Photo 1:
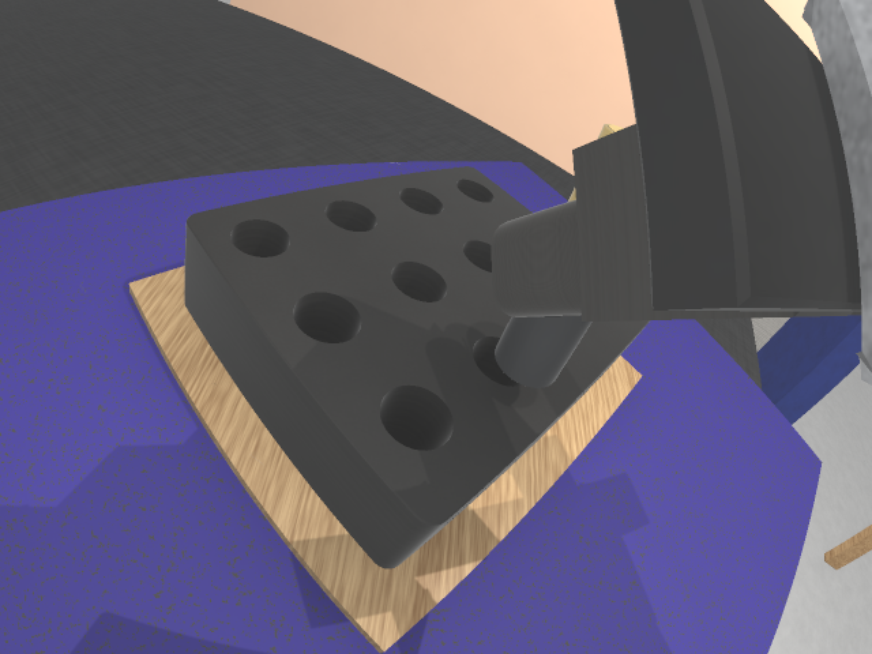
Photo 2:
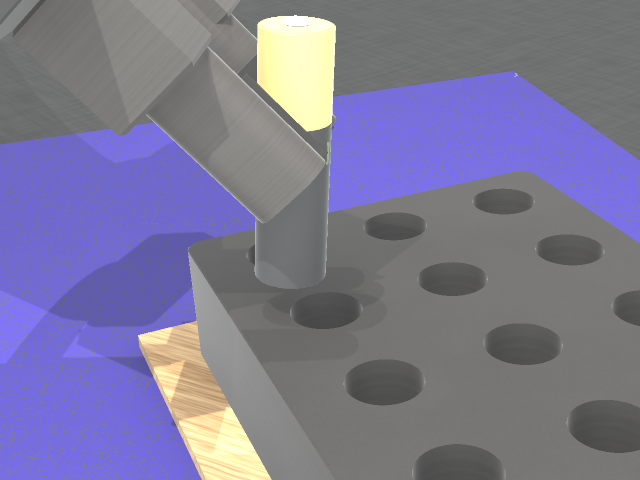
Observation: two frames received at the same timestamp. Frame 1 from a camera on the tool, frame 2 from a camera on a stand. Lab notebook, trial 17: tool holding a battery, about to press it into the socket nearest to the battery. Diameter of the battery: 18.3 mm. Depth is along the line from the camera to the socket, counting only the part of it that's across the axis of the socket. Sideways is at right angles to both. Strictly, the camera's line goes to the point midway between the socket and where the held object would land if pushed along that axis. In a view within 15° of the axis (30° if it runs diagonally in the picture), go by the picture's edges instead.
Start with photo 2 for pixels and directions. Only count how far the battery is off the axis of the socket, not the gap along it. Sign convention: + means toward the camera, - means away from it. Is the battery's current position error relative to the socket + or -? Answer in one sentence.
The error is -.

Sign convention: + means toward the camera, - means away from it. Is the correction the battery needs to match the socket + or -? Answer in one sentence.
The correction is +.

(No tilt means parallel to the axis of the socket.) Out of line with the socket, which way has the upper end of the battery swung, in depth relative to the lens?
Away from the lens

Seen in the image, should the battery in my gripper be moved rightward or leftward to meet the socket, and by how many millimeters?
Rightward, 9 mm

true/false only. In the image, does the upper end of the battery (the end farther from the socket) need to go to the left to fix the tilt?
true

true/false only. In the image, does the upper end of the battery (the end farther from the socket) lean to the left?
false

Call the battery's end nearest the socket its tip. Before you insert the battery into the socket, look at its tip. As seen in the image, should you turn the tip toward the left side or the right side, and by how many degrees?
The right side, 5 degrees
